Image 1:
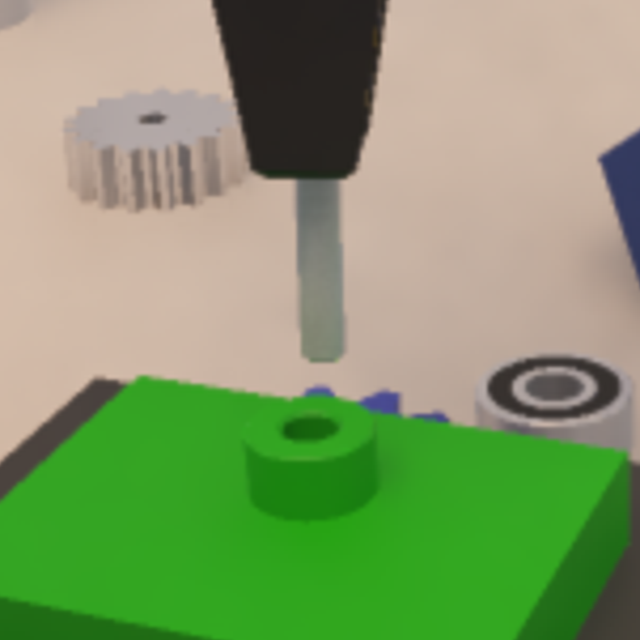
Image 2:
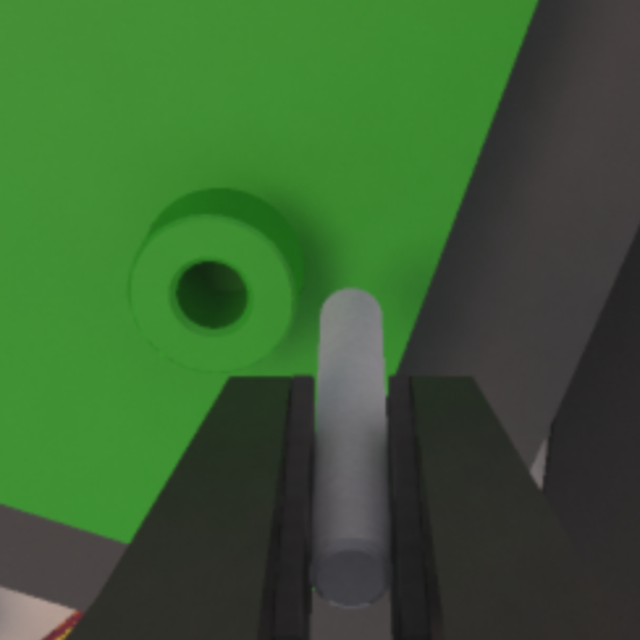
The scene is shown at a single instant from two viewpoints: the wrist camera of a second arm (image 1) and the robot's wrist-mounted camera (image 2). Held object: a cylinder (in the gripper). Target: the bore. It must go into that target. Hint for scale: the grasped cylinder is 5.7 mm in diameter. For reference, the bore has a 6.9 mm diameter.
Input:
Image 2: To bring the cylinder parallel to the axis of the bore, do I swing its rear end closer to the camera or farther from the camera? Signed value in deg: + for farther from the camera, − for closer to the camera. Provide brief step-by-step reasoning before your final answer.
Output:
Tip at (351, 314)
30 mm back along its center line: (351, 467)
If it were straight, that would be at (325, 459)
The difference has a component of 1.4 px farther from the camera
At about 11.61 px/mm, that's 1.4 / 11.61 = 0.1 mm
Its rear end leans asin(0.1 / 30) = 0° that way
=> 0
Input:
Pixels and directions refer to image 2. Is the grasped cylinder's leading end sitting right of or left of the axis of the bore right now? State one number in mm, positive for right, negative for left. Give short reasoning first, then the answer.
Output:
Tip at (351, 314), bore at (211, 297)
Gap along the axis ≈ 2.5 mm
Pushed straight in, it lands at (352, 304)
Its miss has a component of 138.0 px right
Scale that way ≈ 10.54 px/mm
Offset = 138.0 / 10.54 = 13.1 mm
=> 13.1
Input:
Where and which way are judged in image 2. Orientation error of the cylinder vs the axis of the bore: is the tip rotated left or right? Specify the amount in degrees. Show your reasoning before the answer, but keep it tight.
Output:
Tip at (351, 314)
30 mm back along its center line: (351, 467)
If it were straight, that would be at (325, 459)
The difference has a component of 26.7 px right
At about 13.06 px/mm, that's 26.7 / 13.06 = 2.0 mm
Its rear end leans asin(2.0 / 30) = 4° that way, so its tip points left
=> 4° left
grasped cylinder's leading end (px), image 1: (323, 356)
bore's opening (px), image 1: (309, 425)
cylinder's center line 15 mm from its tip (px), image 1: (319, 245)
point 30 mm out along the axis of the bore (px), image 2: (155, 435)
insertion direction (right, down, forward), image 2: [0.06, -0.46, 0.89]
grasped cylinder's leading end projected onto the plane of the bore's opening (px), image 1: (324, 373)
